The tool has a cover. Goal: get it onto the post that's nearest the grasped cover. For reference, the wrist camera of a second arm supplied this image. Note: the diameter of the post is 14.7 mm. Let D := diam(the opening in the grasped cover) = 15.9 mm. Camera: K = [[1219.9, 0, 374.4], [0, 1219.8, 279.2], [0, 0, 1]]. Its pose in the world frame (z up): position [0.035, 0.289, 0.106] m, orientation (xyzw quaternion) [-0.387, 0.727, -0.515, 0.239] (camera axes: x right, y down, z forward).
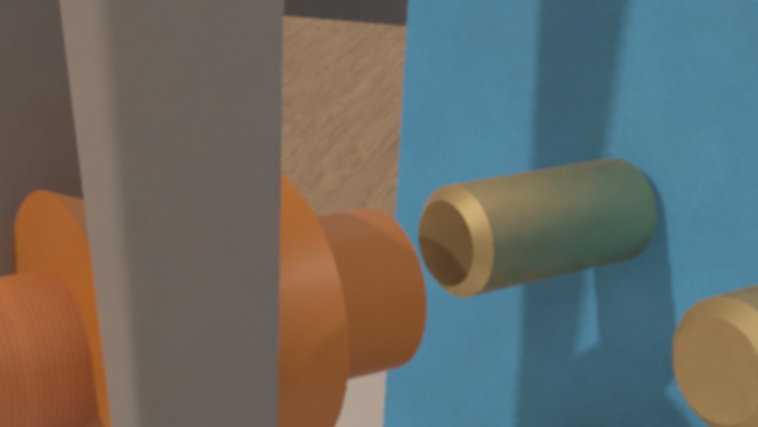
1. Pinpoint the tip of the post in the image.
[444, 243]
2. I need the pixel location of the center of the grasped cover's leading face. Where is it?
[380, 288]
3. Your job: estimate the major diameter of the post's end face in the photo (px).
87 px
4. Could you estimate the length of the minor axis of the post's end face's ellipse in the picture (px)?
53 px
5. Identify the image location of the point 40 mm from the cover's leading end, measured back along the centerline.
[81, 347]
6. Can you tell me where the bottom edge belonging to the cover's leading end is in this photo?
[396, 368]
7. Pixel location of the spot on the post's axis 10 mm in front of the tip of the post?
[382, 256]
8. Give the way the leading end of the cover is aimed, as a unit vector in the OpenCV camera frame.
[0.83, -0.16, 0.53]
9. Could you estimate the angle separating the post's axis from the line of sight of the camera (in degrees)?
52°
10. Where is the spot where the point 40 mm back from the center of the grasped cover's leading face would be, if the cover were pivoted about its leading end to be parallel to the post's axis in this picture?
[87, 352]
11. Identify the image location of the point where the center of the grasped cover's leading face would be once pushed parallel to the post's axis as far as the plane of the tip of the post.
[425, 278]
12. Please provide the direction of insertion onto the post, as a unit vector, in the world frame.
[0.00, -1.00, 0.00]
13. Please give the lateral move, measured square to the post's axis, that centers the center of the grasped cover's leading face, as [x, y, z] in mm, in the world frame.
[-3.3, 0.0, 5.9]
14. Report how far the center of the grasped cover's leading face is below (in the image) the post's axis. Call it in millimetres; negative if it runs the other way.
+3.9
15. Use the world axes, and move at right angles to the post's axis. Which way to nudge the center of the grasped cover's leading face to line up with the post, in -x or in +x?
-x
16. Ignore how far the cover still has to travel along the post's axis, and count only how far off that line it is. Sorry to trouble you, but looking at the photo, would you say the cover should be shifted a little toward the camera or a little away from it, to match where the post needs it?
toward
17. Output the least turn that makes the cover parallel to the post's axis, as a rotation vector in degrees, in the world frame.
[0, 0, 2]
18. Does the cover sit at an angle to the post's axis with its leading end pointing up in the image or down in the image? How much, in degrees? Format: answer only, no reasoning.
Down, 1°
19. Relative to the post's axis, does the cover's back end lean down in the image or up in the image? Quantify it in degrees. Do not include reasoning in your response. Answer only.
Up, 1°
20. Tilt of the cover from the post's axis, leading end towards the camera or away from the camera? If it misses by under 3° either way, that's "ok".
ok
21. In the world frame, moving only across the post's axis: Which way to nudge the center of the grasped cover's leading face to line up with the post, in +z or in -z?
+z
